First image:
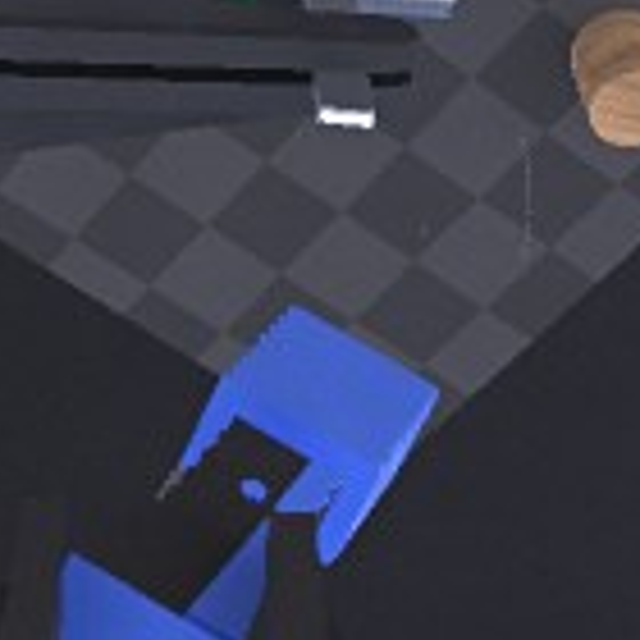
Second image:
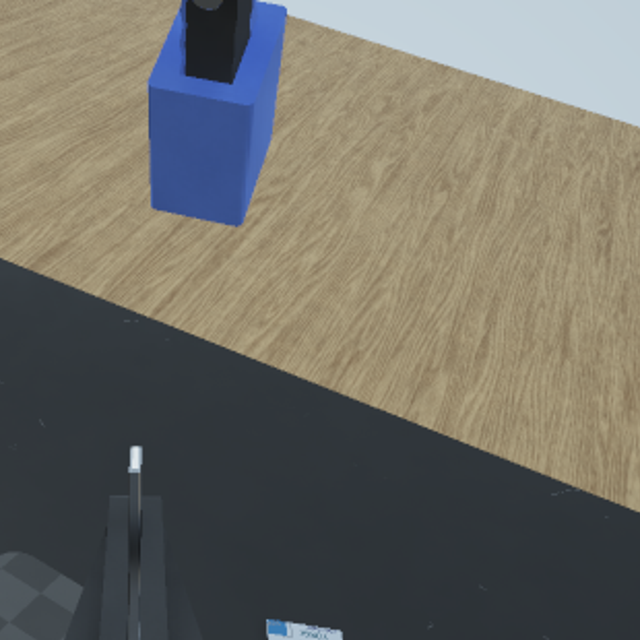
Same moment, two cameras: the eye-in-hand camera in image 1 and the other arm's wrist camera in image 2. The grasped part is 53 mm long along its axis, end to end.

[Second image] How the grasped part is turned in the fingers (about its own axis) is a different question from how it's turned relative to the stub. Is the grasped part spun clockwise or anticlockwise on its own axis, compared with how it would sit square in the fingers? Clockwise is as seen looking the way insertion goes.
clockwise
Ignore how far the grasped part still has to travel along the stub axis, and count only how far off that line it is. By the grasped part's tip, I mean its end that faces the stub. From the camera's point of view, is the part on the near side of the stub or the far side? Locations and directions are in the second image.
The near side.
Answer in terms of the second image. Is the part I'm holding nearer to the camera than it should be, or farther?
It's nearer than it should be.
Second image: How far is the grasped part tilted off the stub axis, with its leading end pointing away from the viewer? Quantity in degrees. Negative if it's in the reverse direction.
21.7
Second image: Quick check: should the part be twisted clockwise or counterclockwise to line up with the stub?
counterclockwise
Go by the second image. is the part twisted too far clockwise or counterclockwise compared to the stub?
clockwise
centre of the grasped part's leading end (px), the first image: [342, 392]
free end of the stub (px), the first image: [345, 118]
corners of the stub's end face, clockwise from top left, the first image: [320, 110], [373, 116], [371, 127], [318, 121]
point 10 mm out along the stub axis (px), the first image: [349, 150]
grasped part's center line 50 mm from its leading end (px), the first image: [147, 628]
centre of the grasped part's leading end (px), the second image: [212, 172]
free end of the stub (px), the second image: [135, 457]
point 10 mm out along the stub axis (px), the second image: [135, 409]
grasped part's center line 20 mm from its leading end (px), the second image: [219, 39]
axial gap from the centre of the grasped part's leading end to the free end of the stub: 50 mm
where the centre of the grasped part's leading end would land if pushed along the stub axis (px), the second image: [194, 463]
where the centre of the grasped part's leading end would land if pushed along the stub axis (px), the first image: [323, 194]
